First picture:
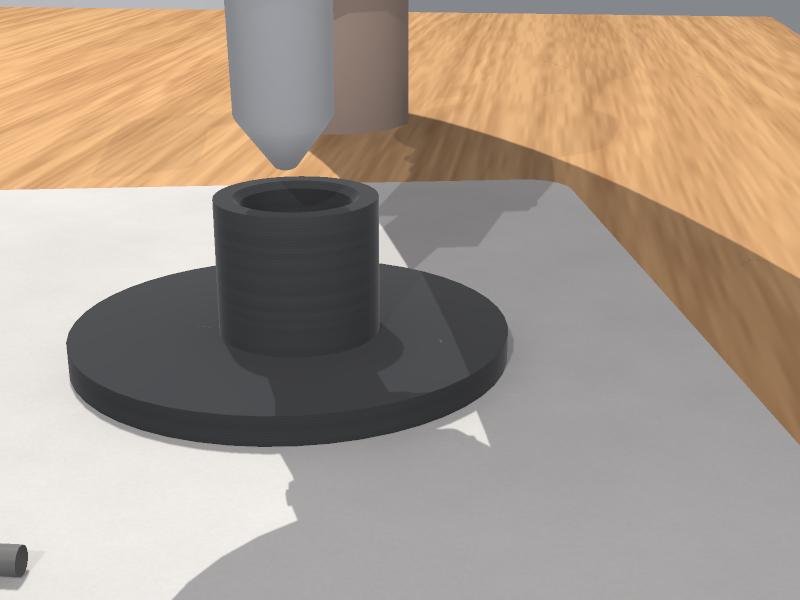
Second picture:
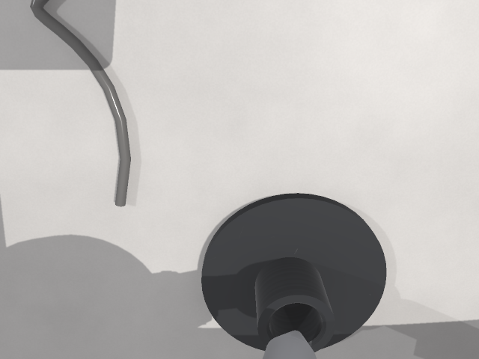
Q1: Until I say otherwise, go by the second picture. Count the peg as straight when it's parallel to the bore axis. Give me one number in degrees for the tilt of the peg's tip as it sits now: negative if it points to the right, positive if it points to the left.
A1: -18°
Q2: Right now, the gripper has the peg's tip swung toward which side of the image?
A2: Right
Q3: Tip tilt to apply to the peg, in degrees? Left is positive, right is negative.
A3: +18°
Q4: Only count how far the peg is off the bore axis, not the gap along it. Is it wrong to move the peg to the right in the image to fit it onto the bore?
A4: No
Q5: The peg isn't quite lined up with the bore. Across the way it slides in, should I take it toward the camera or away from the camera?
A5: away
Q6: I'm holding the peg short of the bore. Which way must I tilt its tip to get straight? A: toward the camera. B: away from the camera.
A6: A
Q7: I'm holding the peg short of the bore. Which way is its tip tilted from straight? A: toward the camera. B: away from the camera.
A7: B
